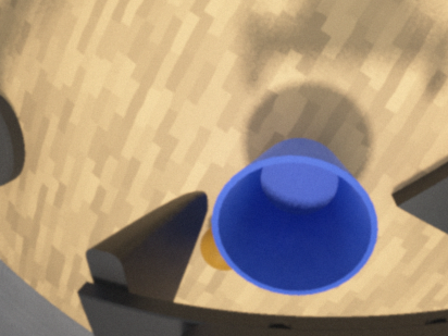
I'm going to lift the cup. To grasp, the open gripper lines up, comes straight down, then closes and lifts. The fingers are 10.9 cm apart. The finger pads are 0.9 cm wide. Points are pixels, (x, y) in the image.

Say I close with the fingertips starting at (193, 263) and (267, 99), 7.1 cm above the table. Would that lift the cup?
No
